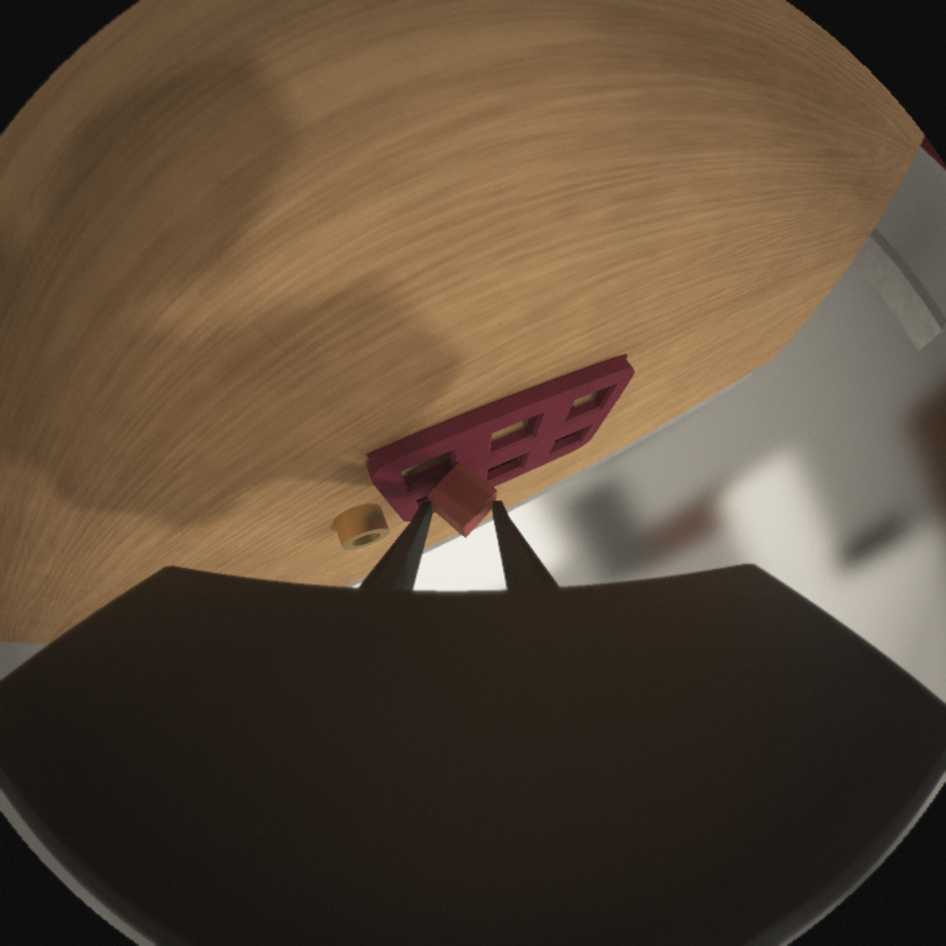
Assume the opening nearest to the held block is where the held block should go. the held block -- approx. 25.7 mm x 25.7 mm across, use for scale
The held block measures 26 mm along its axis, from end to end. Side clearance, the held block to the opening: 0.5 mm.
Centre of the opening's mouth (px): [428, 472]
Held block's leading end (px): [445, 485]
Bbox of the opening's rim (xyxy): [400, 452, 453, 490]
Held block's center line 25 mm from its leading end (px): [480, 515]
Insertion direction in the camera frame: [-0.41, -0.85, 0.32]
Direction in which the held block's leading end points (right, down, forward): [-0.74, -0.61, 0.27]
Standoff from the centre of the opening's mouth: 5.5 mm
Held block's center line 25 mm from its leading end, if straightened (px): [464, 527]
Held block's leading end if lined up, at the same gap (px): [433, 481]
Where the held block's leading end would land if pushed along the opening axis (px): [441, 477]
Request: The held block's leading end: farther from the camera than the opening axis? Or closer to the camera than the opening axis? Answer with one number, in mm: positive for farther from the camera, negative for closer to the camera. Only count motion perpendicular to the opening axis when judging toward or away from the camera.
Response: 14.4
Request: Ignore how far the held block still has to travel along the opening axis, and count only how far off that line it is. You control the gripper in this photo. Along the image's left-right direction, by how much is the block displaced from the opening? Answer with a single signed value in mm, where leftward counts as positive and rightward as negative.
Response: -5.1 mm
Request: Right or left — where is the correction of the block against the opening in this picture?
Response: Left
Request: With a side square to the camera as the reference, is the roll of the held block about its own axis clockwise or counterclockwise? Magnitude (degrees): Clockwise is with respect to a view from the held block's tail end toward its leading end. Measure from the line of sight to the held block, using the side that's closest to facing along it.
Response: Clockwise, 11°
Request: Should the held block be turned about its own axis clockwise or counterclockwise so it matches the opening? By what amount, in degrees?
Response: 0°
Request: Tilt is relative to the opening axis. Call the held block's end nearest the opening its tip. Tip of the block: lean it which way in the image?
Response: Right
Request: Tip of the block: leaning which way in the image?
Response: Left
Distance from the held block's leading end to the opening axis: 15.3 mm
